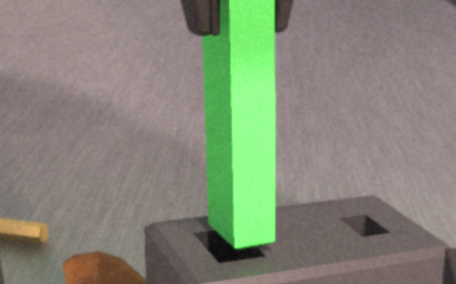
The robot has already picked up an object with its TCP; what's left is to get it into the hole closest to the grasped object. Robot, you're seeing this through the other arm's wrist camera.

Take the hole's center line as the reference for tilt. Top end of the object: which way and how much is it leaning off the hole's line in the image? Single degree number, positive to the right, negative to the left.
-2°

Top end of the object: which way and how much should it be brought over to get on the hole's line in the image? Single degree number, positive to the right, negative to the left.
2°
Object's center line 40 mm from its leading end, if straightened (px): (244, 38)

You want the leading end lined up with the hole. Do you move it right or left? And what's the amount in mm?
Left, 2.5 mm

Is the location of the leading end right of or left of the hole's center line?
Right
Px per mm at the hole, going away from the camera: 2.0
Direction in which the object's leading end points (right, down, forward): [0.00, 0.94, 0.35]

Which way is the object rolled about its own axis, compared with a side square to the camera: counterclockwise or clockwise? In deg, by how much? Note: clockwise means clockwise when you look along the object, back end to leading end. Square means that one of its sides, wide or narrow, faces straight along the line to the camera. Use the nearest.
Counterclockwise, 22°
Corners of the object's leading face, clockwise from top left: (213, 227), (244, 222), (270, 243), (236, 249)
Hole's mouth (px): (228, 244)
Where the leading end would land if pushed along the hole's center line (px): (240, 242)
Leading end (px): (240, 235)

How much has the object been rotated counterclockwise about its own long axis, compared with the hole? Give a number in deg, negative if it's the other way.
1
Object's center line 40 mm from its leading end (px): (237, 37)

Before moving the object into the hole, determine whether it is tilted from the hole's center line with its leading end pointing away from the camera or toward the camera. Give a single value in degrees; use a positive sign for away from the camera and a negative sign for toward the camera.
-1

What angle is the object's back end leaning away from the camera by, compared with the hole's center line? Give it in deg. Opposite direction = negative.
1
